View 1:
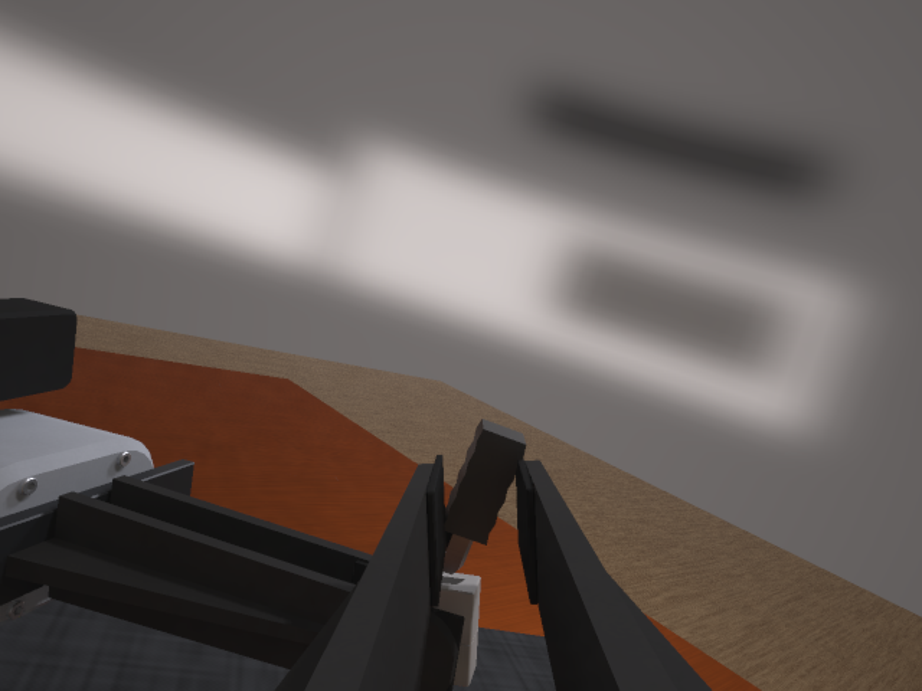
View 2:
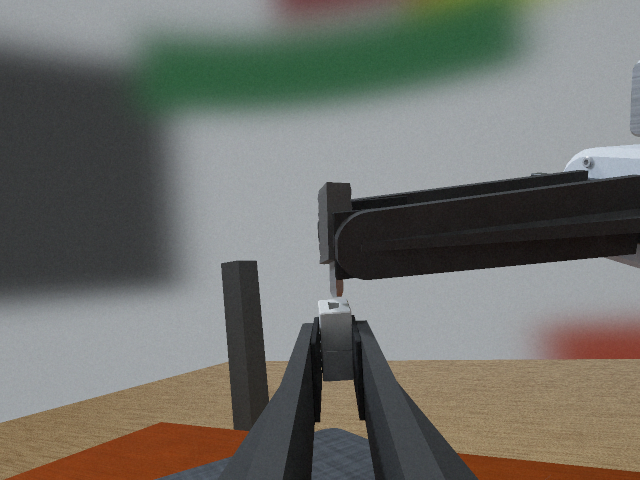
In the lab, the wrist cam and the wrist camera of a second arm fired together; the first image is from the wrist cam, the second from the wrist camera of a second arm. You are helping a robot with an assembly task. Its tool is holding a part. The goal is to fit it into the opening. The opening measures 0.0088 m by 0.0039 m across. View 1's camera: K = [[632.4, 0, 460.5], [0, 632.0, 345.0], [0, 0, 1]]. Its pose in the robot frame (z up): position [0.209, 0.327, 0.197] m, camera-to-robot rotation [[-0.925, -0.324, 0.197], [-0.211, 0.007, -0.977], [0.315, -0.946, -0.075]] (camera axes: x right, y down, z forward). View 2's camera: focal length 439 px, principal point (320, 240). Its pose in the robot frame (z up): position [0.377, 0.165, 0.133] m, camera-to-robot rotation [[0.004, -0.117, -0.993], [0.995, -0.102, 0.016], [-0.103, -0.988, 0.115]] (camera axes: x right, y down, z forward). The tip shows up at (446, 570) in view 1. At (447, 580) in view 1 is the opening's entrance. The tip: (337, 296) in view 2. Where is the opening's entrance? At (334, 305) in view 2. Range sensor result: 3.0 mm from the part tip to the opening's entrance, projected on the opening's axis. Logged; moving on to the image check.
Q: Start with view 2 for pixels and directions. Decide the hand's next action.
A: Tilt the part's back end 19° to the near side, pivoting on its tip. Roll it 14° clockwise, as seen from its back end. Shift the part 0.1 cm left. Then slide it straight in.
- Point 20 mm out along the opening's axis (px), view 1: (451, 503)
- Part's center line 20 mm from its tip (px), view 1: (475, 501)
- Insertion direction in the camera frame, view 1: [-0.05, 1.00, 0.07]
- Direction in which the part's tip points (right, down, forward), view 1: [-0.36, 0.92, 0.16]
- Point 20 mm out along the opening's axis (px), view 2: (331, 248)
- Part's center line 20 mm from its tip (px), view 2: (335, 239)
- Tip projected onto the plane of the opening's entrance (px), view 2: (337, 305)
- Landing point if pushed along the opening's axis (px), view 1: (446, 582)
